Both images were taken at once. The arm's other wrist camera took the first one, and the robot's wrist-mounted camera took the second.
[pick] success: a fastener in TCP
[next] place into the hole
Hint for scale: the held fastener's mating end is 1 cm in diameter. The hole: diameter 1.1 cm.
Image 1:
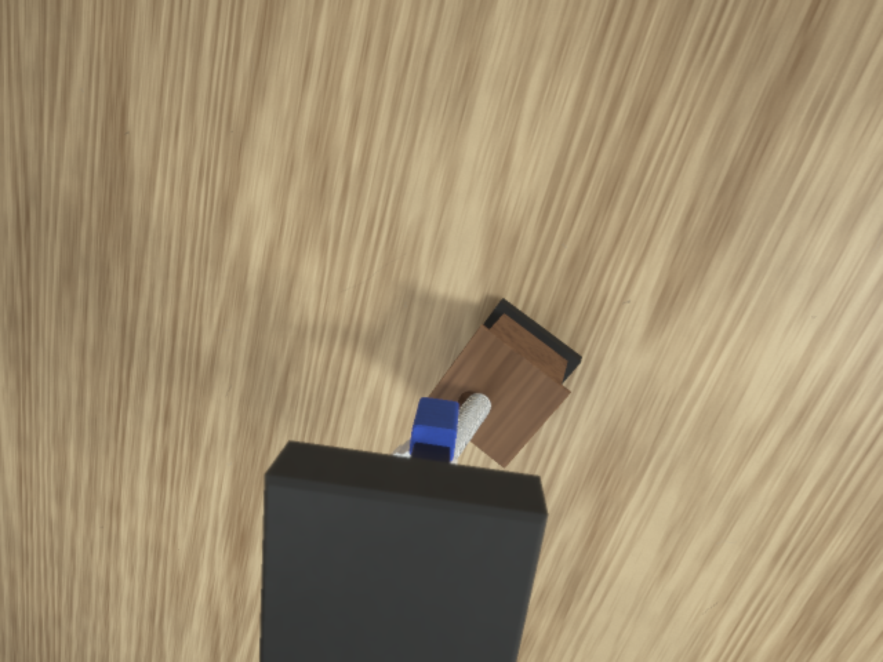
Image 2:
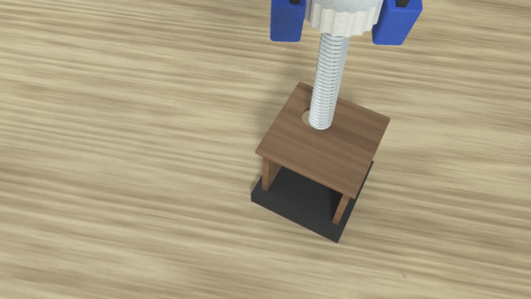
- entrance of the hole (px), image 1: (471, 403)
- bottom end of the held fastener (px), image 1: (479, 404)
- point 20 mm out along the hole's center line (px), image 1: (457, 424)
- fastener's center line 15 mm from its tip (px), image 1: (467, 419)
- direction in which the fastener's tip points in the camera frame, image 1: [0.34, -0.23, 0.91]
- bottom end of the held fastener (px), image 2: (320, 120)
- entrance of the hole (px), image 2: (314, 117)
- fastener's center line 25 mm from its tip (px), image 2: (327, 78)
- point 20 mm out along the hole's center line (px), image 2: (320, 86)
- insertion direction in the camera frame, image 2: [-0.03, 0.54, 0.84]
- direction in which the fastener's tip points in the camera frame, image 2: [-0.01, 0.58, 0.82]
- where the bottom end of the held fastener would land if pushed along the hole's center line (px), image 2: (319, 124)
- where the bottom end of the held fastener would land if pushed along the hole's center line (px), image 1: (481, 401)
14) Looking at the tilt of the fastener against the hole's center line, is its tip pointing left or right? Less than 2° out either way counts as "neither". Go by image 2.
neither
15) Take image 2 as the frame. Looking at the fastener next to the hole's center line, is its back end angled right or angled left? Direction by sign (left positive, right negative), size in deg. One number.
1
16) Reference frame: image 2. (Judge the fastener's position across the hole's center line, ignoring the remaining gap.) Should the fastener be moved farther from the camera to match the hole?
Yes
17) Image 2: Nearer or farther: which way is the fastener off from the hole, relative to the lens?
Nearer
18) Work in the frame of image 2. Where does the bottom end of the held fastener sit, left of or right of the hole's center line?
right
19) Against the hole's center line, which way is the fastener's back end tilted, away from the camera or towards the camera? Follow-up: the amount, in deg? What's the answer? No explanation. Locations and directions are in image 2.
2° away
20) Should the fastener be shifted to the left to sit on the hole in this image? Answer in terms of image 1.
Yes
